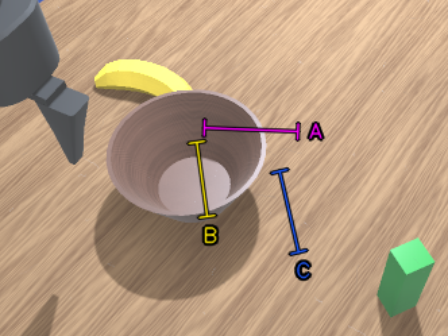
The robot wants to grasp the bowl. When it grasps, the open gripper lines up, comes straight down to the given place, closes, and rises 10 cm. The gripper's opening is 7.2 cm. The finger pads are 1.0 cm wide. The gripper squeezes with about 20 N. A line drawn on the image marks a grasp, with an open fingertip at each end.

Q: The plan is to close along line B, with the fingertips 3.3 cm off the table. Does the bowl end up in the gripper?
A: No.
